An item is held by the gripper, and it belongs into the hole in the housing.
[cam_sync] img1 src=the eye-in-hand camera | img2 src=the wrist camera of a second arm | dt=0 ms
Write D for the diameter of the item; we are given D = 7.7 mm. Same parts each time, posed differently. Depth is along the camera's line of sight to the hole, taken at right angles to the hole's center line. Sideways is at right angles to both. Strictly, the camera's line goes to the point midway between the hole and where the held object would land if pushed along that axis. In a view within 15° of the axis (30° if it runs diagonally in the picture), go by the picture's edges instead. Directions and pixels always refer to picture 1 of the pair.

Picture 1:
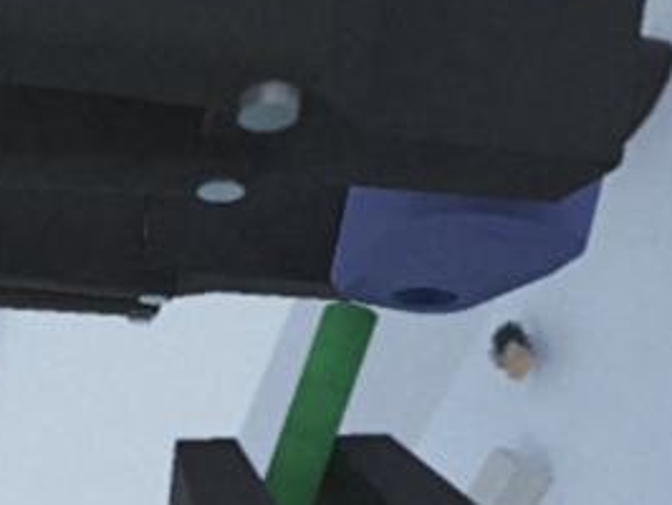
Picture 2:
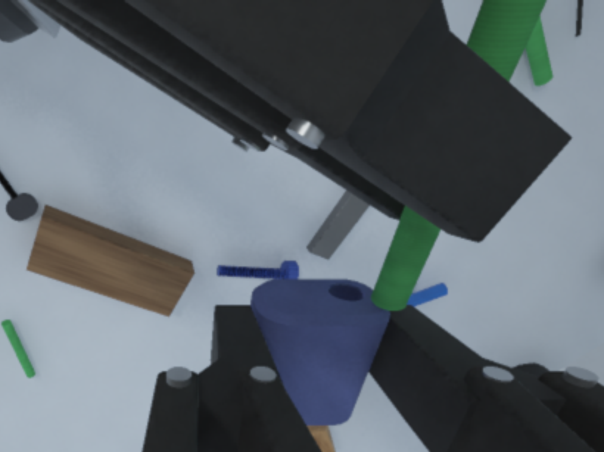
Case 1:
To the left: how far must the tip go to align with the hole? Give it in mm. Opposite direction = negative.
-9

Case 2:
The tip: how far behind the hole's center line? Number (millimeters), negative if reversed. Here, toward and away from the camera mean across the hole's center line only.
4

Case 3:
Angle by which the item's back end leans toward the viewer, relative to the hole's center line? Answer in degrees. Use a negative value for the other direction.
6

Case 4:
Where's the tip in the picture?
(350, 313)

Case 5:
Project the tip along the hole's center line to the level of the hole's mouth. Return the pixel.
(353, 302)

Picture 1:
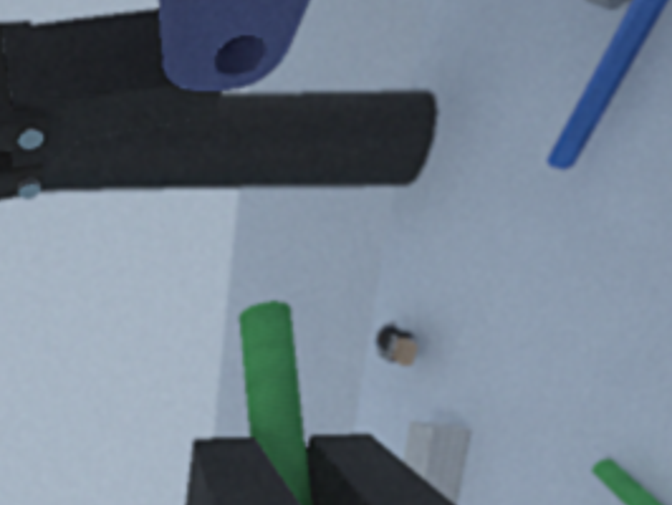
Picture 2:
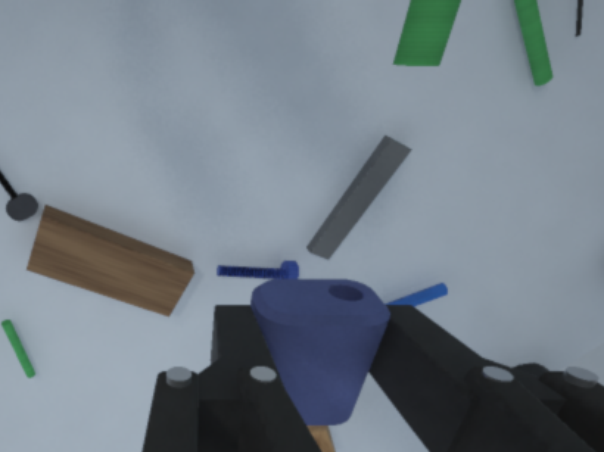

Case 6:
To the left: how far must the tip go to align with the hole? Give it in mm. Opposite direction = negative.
0

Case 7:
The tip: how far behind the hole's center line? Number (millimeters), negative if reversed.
0

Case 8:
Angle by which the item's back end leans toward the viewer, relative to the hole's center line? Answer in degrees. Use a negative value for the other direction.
0

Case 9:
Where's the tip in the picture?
(264, 313)

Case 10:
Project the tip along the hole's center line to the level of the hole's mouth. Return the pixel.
(239, 57)

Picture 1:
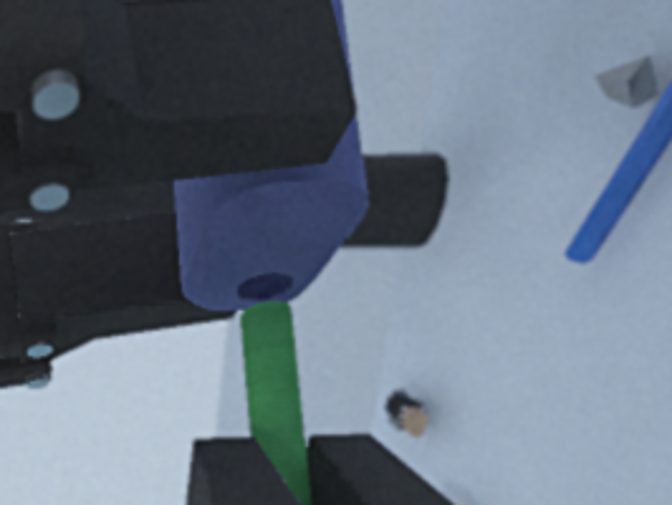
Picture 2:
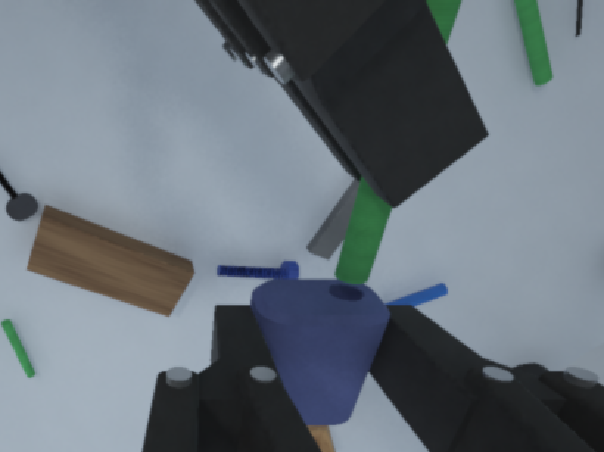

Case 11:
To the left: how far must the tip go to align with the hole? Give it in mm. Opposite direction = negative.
0

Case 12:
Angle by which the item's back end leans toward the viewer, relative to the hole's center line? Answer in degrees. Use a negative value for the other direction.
0

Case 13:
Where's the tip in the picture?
(265, 313)

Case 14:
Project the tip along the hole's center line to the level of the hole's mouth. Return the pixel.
(263, 288)

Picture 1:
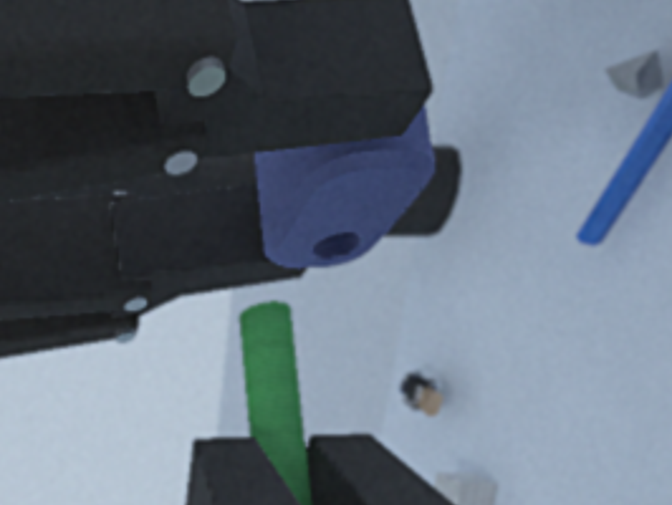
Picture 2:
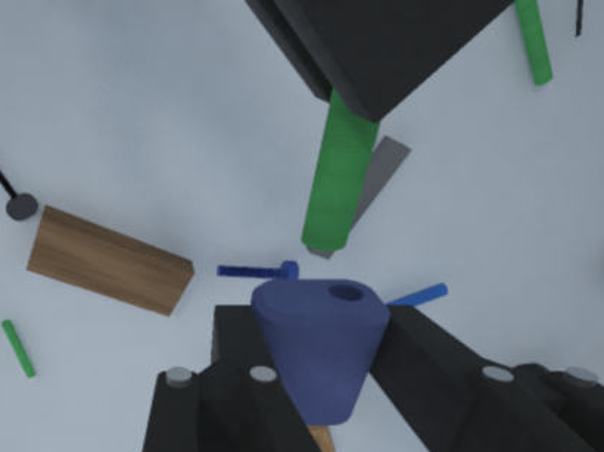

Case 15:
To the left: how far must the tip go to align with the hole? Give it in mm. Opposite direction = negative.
-12

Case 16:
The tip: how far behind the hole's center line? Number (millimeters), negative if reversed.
-24

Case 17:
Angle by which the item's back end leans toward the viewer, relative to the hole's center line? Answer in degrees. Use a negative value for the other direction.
0

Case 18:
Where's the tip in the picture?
(264, 313)

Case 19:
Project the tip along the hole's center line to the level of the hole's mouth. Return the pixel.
(252, 188)
